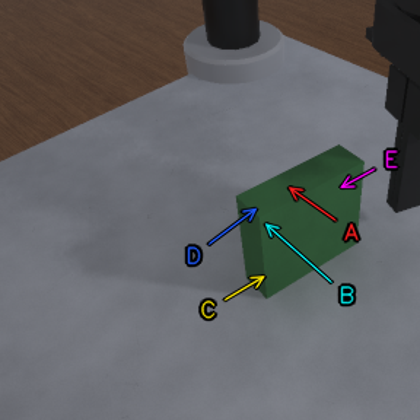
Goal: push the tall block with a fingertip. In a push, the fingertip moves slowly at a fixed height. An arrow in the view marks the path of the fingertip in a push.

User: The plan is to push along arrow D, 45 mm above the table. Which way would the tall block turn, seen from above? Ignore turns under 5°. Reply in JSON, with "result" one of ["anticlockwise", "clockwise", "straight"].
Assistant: {"result": "clockwise"}
